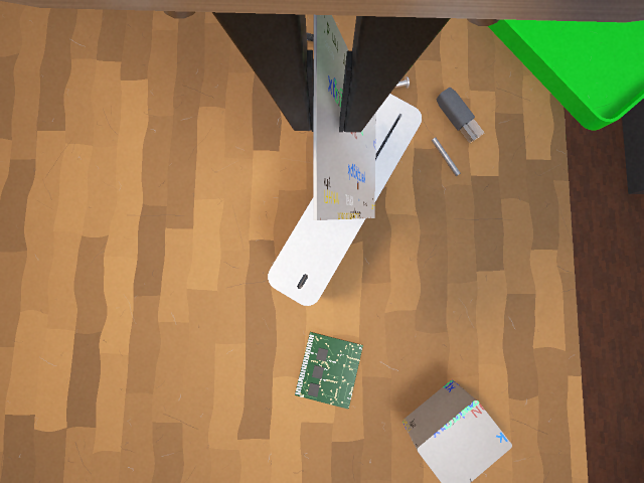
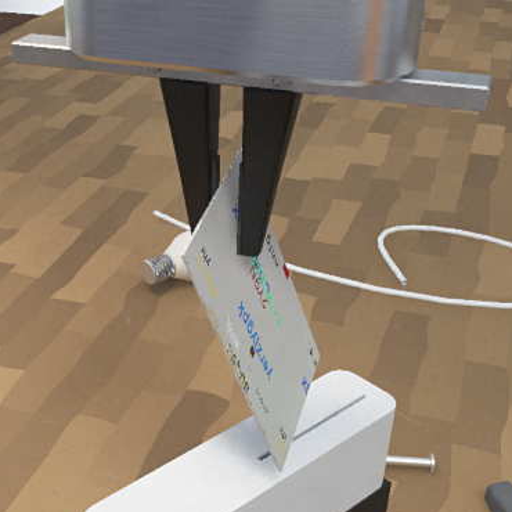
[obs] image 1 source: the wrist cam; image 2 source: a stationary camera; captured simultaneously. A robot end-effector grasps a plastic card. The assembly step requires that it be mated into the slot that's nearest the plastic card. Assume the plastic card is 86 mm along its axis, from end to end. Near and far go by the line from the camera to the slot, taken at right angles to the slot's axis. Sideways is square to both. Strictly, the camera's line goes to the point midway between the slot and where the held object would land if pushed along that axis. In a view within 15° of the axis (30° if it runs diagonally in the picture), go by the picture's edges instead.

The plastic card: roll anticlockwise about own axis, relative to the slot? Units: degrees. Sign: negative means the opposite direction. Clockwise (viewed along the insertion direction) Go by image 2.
28.6
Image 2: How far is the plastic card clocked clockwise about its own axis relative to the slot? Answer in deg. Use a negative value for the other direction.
-28.6
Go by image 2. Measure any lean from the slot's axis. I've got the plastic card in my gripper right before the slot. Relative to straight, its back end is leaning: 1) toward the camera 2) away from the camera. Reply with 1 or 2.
1
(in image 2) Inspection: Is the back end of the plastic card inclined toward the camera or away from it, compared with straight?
The back end is inclined 7.0° toward the camera.
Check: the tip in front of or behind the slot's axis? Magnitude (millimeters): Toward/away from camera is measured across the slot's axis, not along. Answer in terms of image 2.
in front, 9.2 mm
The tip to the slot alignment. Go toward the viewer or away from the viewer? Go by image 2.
away
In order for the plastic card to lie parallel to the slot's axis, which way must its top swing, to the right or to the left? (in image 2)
right
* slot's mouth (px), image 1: (377, 154)
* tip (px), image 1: (374, 164)
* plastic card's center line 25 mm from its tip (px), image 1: (364, 154)
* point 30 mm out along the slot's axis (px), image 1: (388, 129)
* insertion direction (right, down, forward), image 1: [0.00, 0.09, 1.00]
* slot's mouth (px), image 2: (315, 425)
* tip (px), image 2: (301, 410)
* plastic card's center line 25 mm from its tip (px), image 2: (278, 356)
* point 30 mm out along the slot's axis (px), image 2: (322, 355)
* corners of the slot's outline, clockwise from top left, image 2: (259, 456), (362, 394), (365, 396), (262, 459)
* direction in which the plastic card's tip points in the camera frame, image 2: [0.38, 0.75, 0.54]
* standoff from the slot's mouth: 13.1 mm
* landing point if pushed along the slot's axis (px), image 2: (298, 440)
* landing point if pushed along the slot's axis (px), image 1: (370, 172)
